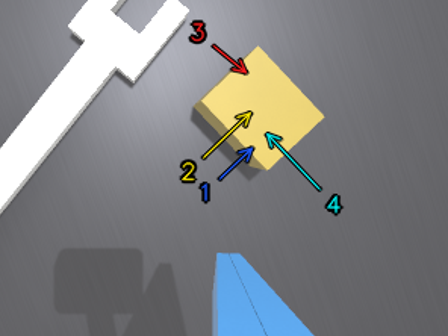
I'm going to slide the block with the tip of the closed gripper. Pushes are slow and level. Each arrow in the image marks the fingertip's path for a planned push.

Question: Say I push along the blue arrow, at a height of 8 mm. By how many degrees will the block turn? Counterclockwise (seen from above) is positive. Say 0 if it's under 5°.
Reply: 16
